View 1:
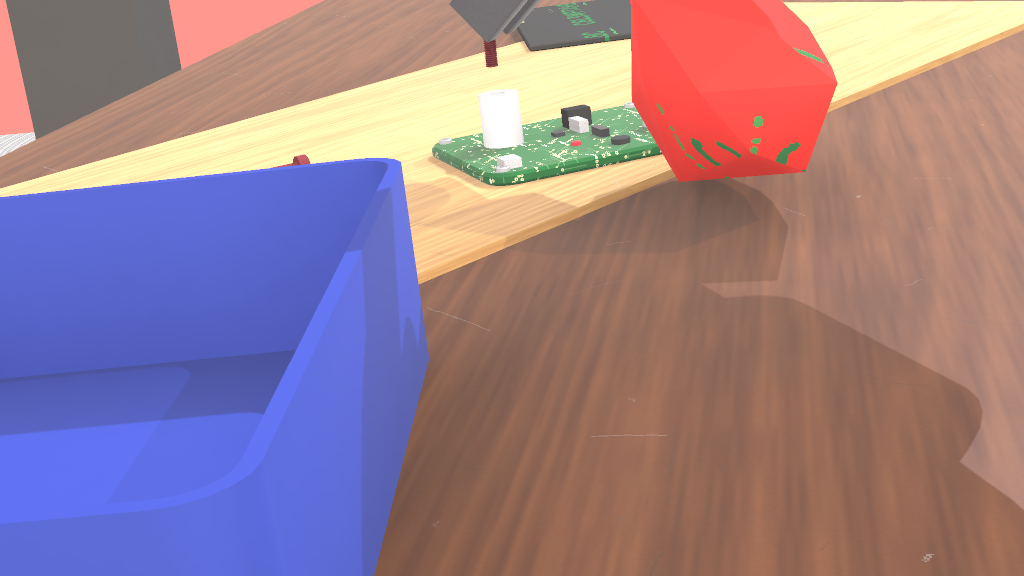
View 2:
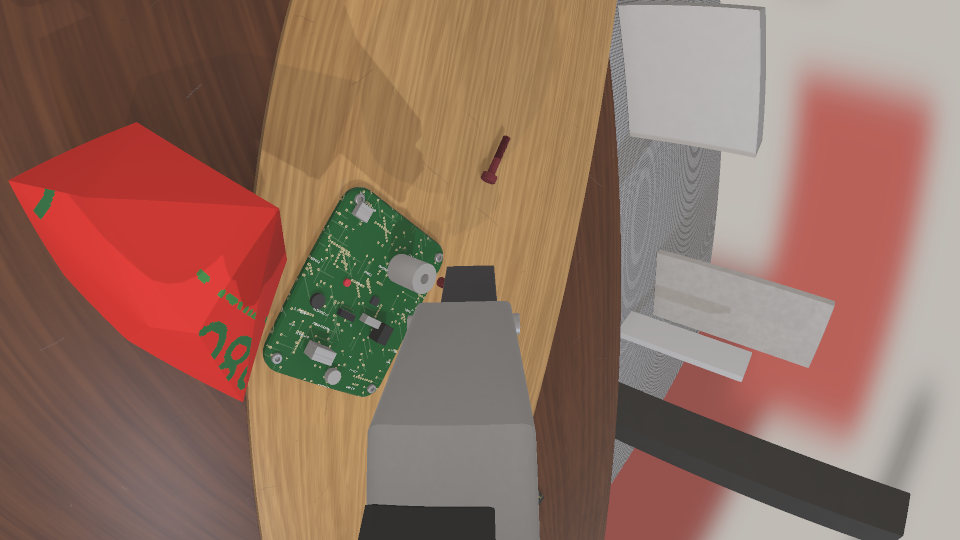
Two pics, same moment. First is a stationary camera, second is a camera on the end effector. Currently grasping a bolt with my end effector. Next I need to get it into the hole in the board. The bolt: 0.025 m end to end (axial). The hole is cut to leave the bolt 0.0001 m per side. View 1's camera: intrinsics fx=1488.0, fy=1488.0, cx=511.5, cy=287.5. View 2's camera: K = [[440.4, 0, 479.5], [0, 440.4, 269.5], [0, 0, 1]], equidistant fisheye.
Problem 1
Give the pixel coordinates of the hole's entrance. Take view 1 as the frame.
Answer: (497, 93)

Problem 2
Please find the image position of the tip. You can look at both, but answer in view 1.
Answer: (491, 66)

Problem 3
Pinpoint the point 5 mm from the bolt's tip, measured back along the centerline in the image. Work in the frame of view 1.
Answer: (490, 49)

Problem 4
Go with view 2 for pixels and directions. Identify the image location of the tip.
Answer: (440, 281)

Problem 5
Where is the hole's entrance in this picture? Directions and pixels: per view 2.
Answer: (424, 278)

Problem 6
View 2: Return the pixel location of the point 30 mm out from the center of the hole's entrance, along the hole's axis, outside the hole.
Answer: (482, 302)

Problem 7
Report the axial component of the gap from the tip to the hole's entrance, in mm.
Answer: 9

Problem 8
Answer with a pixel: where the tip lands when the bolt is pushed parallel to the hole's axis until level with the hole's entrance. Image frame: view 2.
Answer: (424, 275)

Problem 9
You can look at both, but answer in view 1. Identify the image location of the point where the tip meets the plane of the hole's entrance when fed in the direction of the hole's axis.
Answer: (495, 94)

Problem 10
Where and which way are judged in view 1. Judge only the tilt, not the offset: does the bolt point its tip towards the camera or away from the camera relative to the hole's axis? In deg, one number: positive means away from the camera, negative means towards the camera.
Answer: 2

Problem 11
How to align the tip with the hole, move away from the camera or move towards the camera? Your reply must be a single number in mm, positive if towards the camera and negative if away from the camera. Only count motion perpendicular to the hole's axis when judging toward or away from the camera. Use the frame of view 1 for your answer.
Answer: -1

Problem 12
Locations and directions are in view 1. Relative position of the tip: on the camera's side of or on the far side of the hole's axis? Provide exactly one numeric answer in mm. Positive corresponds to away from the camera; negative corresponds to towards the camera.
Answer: -1

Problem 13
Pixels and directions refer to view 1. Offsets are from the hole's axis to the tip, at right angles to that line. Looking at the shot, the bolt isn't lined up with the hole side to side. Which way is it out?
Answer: Left
